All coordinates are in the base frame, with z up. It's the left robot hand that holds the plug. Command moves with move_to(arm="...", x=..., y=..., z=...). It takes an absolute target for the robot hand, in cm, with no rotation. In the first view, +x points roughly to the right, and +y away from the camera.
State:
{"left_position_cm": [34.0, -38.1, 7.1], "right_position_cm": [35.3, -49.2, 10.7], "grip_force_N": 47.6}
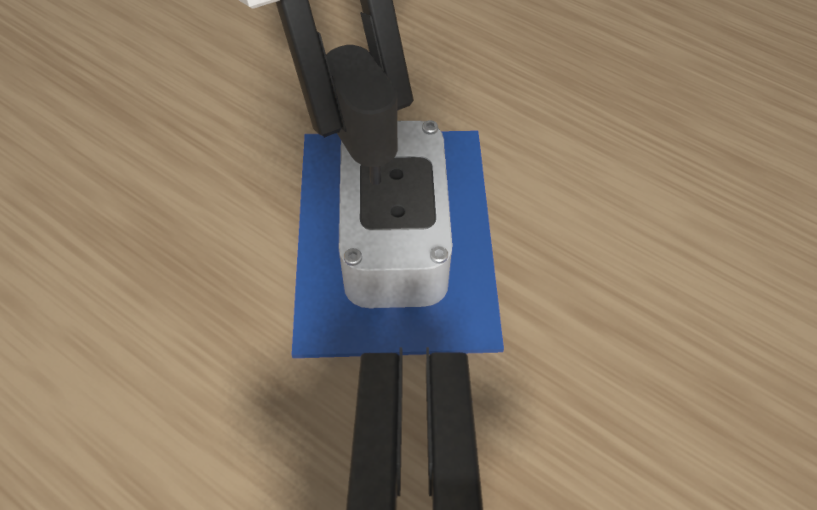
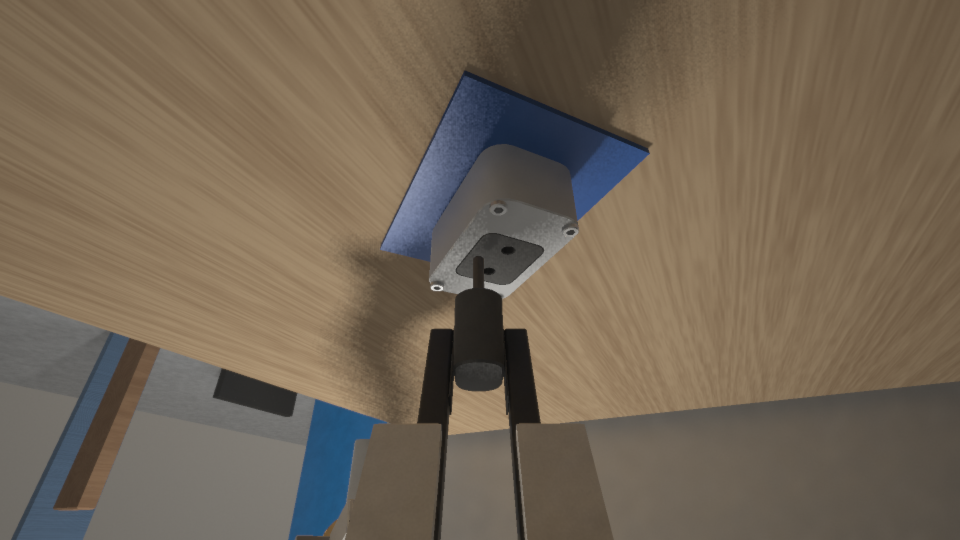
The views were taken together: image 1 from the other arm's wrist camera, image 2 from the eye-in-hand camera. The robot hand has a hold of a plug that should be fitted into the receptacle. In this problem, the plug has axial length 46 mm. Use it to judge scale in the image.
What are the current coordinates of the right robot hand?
[35.3, -49.2, 10.7]
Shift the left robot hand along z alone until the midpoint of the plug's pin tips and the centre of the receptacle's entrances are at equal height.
move_to(arm="left", x=34.0, y=-38.1, z=6.0)
